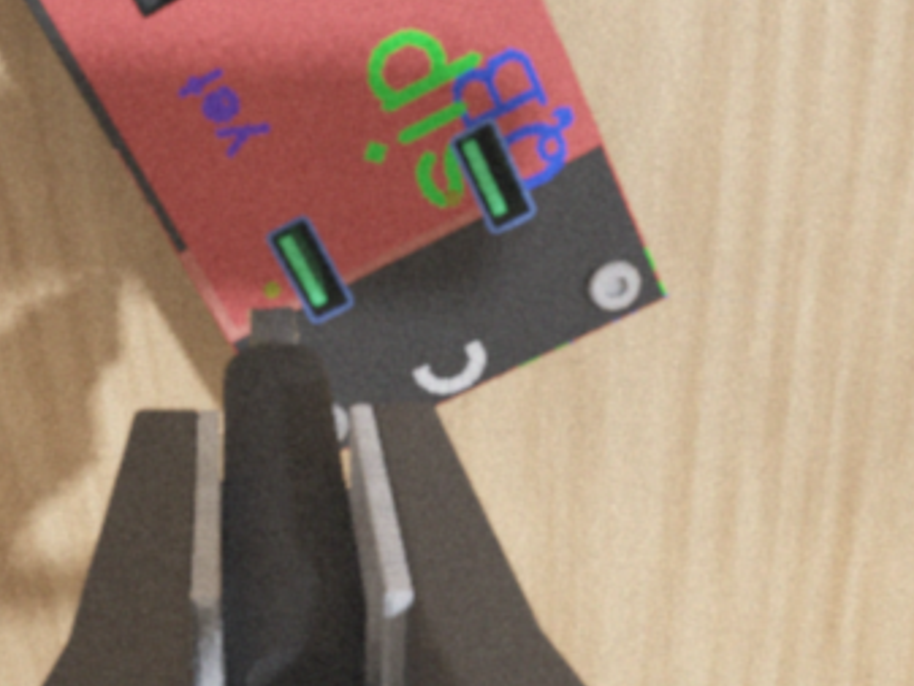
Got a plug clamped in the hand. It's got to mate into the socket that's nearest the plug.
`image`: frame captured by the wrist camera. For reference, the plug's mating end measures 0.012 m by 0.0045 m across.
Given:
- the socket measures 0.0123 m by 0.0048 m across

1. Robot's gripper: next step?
Turn the plug 27 degrees counterclockwise, as seen from its back end. Move the plug 5.3 mm right and 2.3 mm farther from the camera. Then slide it straight in.
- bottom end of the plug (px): [272, 361]
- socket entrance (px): [310, 270]
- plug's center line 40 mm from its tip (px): [289, 592]
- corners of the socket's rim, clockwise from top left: [268, 236], [304, 218], [350, 302], [315, 320]
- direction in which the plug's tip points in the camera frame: [-0.01, -0.47, 0.88]
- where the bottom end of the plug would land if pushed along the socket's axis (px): [264, 258]
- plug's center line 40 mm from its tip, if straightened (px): [289, 592]
